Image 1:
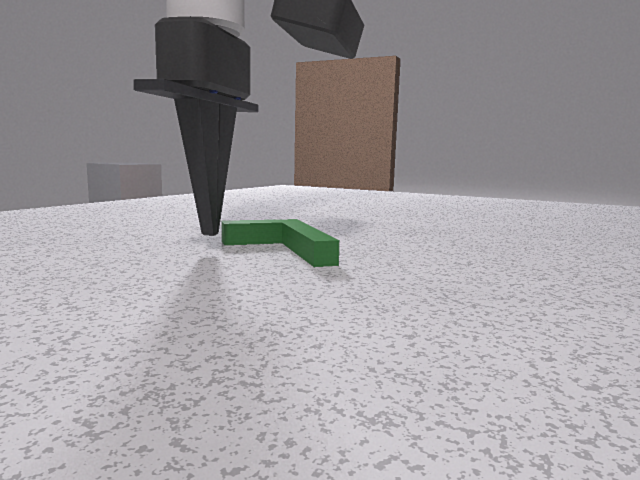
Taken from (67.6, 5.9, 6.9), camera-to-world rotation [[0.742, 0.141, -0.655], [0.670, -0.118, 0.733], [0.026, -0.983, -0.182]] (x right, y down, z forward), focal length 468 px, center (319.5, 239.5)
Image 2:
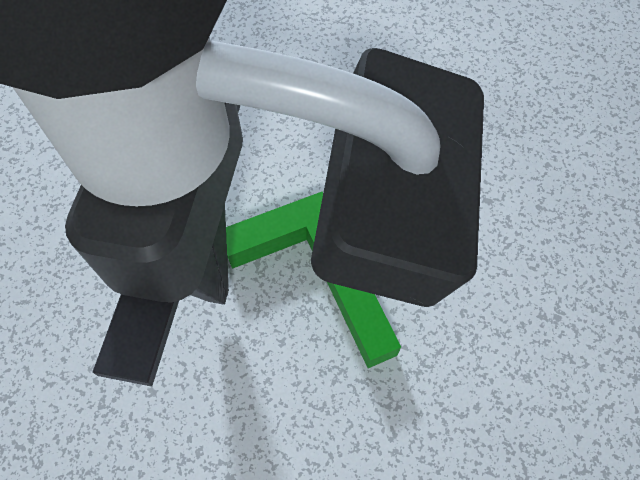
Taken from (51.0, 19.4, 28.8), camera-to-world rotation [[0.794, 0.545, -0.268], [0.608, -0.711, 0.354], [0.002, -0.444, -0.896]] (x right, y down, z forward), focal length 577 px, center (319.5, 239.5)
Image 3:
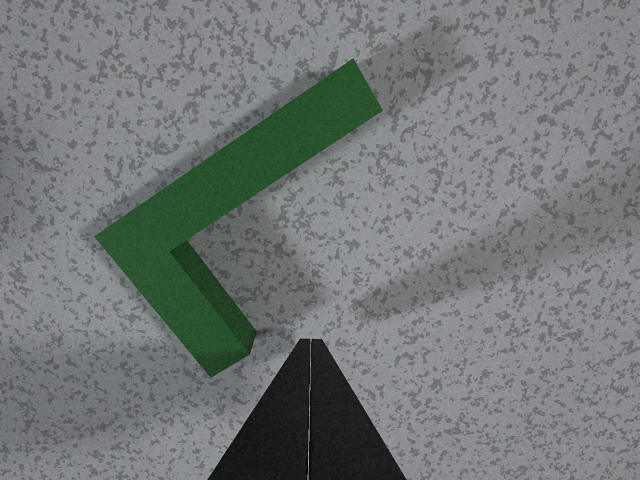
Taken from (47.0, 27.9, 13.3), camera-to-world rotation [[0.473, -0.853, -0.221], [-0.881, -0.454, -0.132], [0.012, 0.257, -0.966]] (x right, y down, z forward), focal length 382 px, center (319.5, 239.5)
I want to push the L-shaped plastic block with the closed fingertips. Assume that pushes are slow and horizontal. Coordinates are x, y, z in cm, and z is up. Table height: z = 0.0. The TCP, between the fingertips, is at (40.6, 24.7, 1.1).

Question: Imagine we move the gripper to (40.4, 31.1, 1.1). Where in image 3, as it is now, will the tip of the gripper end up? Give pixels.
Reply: (137, 272)

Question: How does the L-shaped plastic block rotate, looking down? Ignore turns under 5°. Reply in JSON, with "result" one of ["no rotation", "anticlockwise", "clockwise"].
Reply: {"result": "clockwise"}
